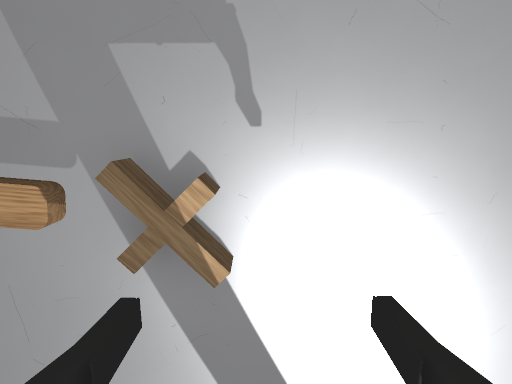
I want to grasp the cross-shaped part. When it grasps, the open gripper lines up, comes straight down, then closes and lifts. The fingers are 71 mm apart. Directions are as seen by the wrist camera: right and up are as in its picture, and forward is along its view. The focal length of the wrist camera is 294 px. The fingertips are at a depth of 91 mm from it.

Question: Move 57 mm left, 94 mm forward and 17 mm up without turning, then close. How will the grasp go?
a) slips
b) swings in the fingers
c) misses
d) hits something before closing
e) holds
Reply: e

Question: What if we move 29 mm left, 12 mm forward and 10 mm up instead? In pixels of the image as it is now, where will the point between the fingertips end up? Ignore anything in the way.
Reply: (173, 268)
